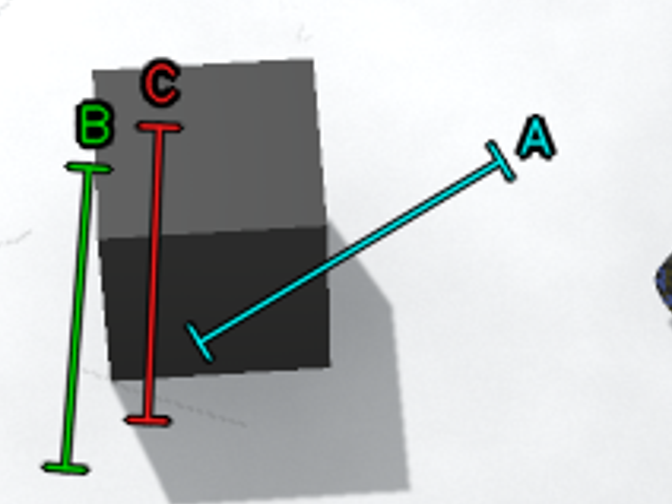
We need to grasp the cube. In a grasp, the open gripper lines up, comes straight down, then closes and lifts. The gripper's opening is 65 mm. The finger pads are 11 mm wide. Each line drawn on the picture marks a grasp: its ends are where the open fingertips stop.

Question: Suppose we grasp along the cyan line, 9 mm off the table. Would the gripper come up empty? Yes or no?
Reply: Yes
